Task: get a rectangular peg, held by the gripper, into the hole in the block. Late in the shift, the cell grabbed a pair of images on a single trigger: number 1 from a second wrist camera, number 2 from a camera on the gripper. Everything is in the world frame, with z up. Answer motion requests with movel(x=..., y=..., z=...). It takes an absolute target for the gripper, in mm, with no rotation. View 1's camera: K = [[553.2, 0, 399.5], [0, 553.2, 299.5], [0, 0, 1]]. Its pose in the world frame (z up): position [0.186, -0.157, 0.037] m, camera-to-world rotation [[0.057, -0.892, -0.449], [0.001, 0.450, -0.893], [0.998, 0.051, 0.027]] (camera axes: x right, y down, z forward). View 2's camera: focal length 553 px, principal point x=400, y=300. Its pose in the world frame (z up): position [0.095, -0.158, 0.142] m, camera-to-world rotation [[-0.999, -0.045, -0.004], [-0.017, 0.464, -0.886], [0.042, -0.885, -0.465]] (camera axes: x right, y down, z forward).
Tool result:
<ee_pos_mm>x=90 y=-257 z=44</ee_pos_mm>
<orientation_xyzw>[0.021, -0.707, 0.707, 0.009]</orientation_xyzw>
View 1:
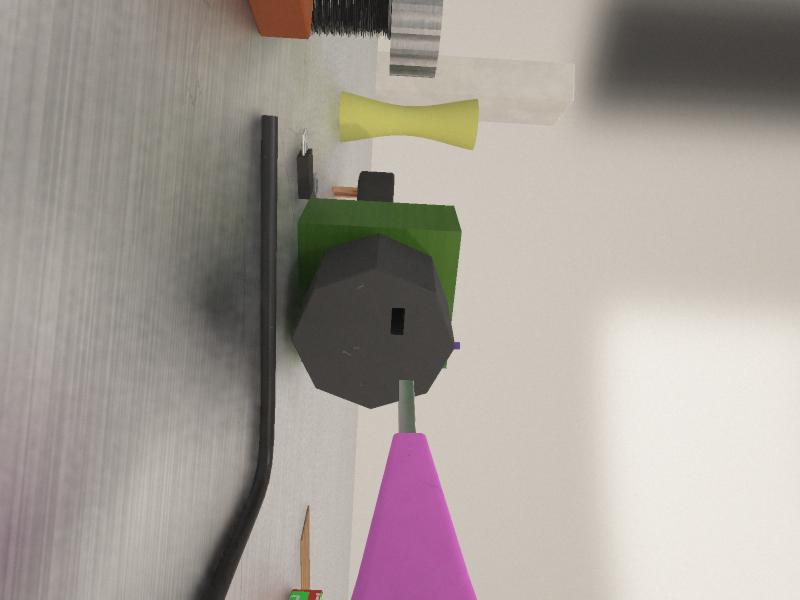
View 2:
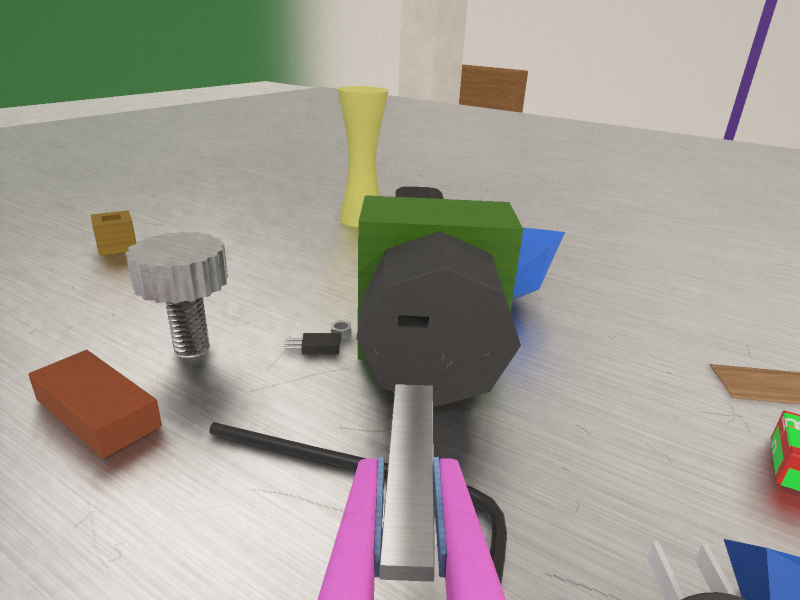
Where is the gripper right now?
x=90 y=-257 z=44
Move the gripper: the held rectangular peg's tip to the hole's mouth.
movel(x=90, y=-302, z=42)
